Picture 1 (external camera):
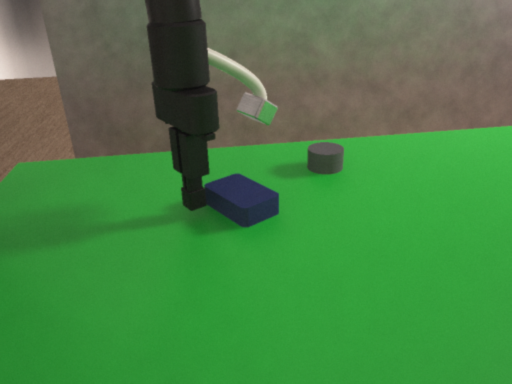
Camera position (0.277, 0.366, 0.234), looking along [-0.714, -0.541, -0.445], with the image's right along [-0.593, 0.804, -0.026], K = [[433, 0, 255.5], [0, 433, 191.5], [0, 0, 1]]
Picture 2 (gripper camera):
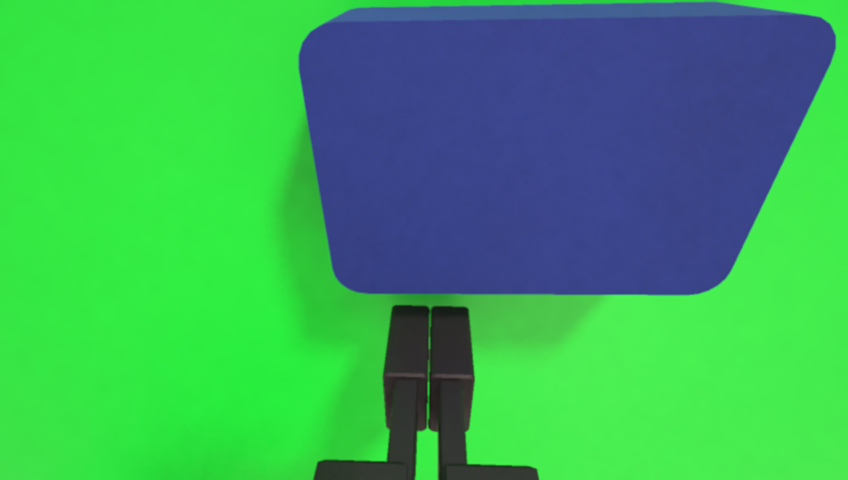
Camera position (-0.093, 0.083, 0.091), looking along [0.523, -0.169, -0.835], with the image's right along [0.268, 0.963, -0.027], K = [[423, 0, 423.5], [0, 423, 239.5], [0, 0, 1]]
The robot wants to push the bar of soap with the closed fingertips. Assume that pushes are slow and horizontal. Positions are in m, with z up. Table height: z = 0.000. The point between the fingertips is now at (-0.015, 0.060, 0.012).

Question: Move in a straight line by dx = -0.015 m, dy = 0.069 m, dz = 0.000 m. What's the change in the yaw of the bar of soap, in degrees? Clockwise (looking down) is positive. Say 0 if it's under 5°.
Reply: -19

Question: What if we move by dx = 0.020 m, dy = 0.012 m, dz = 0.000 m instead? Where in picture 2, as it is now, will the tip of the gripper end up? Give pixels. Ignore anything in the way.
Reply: (491, 376)
